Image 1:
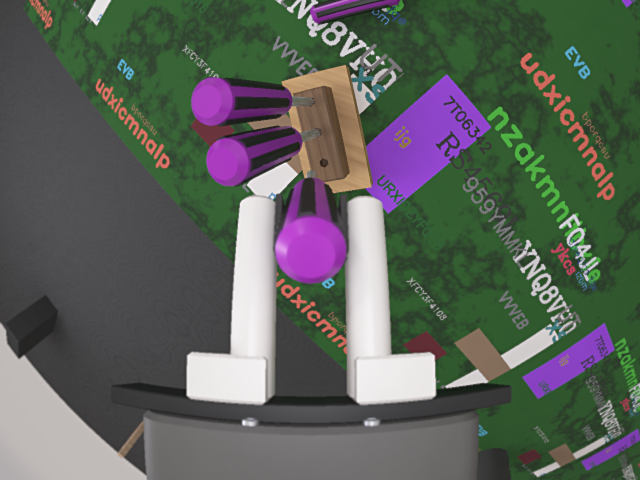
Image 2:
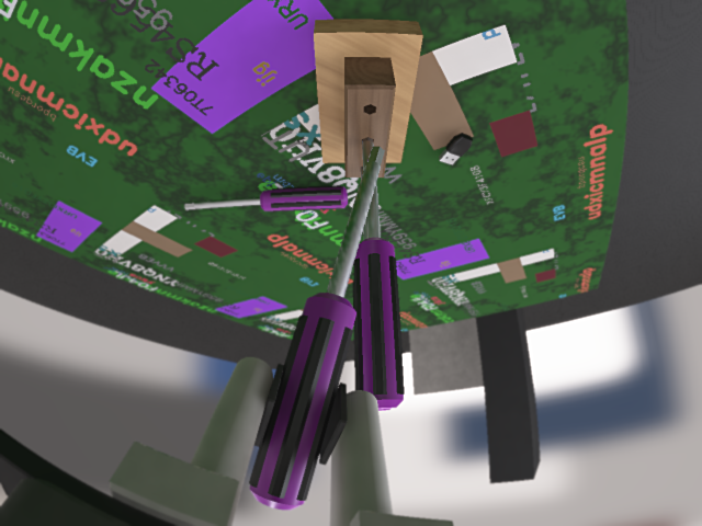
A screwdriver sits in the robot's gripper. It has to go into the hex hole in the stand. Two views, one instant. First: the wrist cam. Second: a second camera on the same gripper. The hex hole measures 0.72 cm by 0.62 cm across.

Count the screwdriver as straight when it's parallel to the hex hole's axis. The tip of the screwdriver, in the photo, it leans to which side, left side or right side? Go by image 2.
right

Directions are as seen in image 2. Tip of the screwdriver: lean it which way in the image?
Left

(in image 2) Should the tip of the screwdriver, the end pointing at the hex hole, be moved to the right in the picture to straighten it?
No

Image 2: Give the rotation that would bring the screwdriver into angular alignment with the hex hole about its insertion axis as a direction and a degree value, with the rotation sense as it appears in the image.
anticlockwise 13.3 deg

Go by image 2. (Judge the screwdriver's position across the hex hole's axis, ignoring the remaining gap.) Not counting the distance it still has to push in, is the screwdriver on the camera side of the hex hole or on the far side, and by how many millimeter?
On the camera side, 1.9 mm.

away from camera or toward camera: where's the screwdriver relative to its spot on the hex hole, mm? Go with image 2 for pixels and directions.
toward camera, 1.9 mm

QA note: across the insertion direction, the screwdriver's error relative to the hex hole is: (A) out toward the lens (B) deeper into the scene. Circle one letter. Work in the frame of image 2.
A

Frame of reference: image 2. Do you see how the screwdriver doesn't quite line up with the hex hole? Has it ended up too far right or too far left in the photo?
It's ended up too far right.

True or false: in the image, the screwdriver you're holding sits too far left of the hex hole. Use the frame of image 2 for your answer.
False
